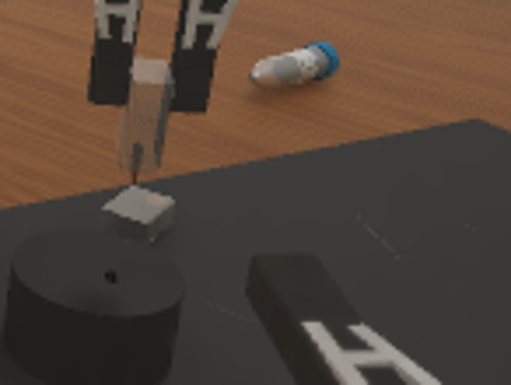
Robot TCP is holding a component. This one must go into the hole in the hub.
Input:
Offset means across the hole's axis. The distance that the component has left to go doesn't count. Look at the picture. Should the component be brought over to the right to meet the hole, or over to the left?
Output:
left
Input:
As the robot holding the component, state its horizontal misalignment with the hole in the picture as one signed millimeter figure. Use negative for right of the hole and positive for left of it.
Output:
-1.4 mm
